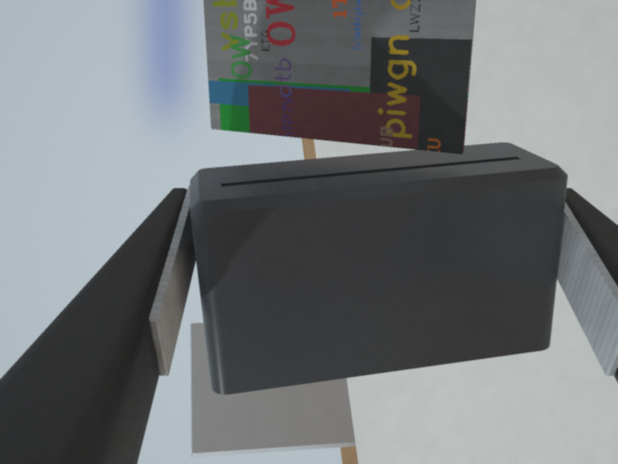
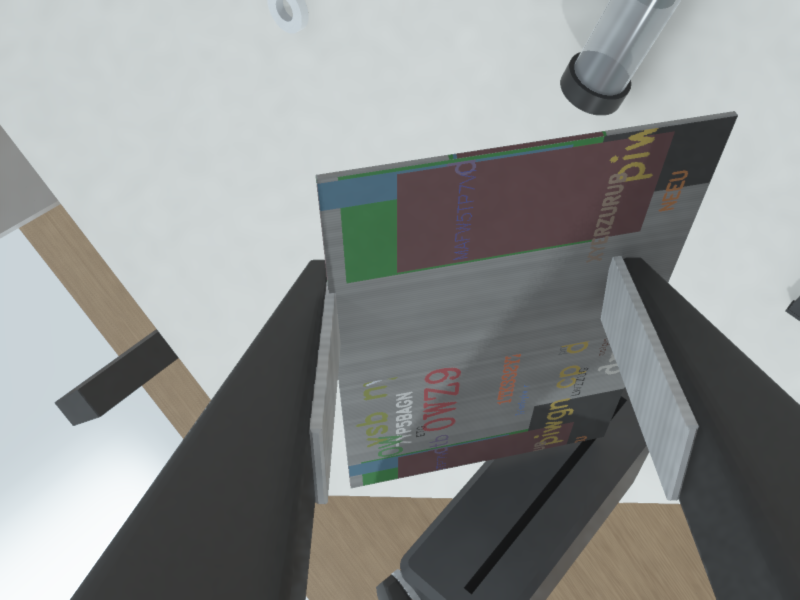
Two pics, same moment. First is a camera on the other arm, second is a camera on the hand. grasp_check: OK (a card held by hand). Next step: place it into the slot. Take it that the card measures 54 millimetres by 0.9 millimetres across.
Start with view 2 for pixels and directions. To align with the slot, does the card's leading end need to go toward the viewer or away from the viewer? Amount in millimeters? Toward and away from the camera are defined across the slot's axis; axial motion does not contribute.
0.6 mm toward
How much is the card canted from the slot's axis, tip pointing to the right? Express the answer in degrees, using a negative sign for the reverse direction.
-1
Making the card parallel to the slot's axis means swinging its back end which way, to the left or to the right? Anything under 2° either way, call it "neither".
neither
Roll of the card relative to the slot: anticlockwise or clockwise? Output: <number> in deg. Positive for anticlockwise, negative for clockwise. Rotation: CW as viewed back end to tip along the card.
-36
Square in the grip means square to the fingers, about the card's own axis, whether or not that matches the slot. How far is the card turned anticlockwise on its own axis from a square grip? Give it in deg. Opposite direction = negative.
12
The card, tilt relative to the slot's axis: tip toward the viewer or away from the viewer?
Toward
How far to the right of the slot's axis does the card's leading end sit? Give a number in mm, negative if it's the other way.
-15.3
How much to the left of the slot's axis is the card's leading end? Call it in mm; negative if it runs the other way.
15.3
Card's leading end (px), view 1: (326, 140)
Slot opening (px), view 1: (375, 171)
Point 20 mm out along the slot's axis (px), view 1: (374, 55)
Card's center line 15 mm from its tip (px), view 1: (326, 61)
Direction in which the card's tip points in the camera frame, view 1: [0.01, 0.94, 0.35]
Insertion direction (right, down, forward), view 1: [0.04, 0.93, 0.36]
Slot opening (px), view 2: (550, 487)
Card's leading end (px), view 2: (479, 460)
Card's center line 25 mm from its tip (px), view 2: (490, 398)
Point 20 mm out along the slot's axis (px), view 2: (564, 444)
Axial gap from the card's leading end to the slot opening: 3.0 mm
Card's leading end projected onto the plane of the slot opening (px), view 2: (478, 466)
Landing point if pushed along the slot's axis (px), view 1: (326, 155)
